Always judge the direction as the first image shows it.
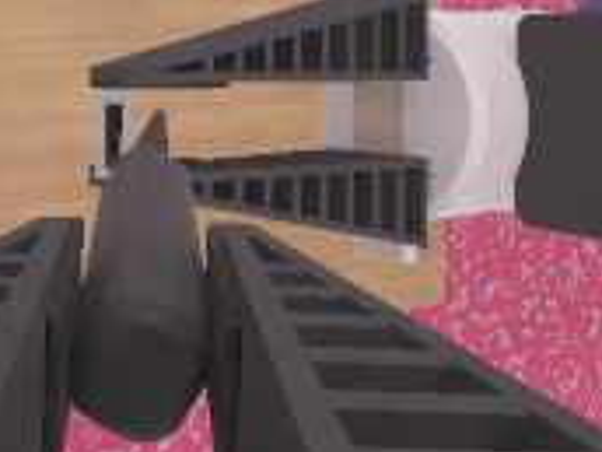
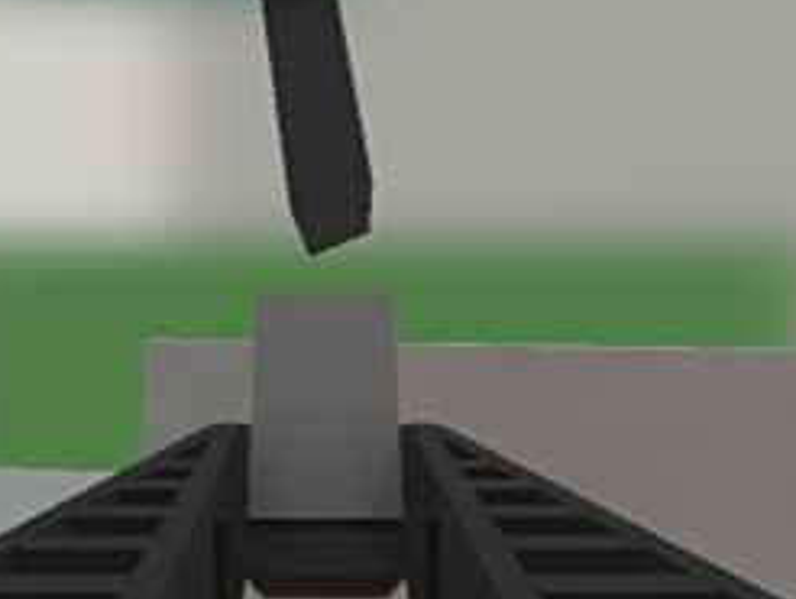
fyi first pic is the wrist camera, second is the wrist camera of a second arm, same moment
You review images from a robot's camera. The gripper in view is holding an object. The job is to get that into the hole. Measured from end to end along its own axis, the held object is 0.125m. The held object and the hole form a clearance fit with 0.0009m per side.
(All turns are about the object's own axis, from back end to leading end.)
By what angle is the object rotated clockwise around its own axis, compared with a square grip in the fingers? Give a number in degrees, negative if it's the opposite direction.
+28
